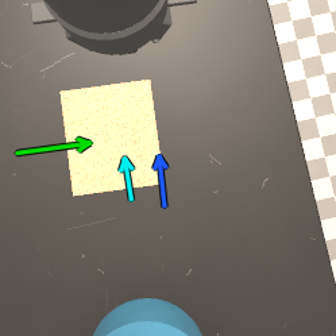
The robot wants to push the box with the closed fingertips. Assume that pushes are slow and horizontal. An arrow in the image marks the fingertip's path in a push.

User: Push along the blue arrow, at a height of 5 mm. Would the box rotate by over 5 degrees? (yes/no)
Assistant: yes
